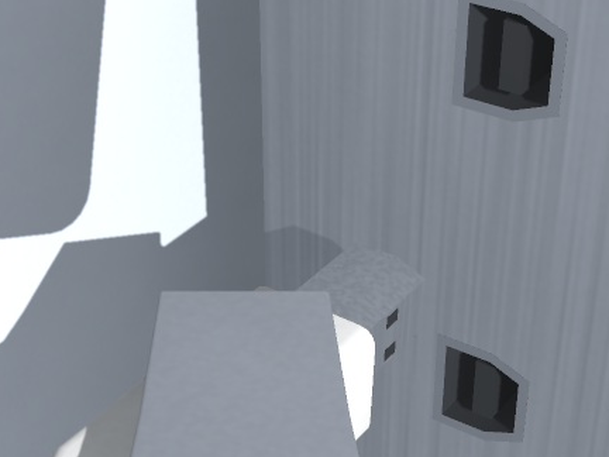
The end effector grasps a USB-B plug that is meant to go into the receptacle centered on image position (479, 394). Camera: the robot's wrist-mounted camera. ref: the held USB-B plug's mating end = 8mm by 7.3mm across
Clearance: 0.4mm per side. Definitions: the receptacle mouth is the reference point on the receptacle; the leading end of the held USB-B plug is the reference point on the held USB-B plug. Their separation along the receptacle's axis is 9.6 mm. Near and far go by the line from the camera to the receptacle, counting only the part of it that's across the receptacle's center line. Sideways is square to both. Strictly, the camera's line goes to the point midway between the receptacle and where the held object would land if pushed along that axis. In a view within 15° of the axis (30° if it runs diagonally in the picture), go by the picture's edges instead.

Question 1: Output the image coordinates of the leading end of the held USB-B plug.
[389, 289]

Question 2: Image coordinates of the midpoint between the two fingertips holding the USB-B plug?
[244, 390]

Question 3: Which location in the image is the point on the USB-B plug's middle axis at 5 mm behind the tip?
[359, 316]

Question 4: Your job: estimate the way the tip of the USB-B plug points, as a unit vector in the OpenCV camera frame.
[0.59, -0.48, 0.65]

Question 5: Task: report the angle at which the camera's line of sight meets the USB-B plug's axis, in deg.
44 degrees

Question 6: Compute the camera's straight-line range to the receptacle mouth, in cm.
14.7 cm

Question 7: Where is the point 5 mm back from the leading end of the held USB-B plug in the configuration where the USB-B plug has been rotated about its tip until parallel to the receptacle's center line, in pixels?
[359, 316]

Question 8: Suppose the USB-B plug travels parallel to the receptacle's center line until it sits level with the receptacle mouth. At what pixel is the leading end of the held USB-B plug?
[442, 242]

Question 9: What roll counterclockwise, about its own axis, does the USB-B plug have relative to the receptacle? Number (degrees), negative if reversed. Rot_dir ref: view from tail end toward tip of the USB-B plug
-2

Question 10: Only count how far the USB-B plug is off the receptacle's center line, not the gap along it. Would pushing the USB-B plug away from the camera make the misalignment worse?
No

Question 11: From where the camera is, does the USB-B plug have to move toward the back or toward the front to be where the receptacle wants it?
back

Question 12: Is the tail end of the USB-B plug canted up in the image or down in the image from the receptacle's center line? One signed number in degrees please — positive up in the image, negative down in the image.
0
